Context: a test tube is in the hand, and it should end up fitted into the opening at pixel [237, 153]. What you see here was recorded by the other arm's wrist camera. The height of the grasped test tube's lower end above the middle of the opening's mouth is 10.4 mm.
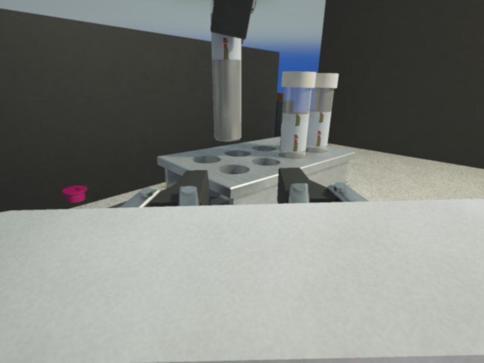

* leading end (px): [227, 138]
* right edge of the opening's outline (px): [251, 153]
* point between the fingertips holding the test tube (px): [227, 37]
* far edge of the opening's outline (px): [237, 150]
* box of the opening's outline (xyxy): [224, 150, 250, 156]
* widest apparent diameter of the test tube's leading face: 24 px
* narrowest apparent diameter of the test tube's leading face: 5 px
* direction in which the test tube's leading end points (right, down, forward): [0.00, 0.94, 0.35]
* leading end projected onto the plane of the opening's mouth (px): [227, 155]
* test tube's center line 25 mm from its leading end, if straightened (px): [228, 95]
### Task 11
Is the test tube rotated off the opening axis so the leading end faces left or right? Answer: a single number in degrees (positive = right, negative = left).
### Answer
1
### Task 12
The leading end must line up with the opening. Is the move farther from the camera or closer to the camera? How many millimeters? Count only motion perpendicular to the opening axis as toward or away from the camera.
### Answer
Hard to tell from this view: probably between 2 mm closer and 10 mm farther. I'd look again from closer, or from another side.
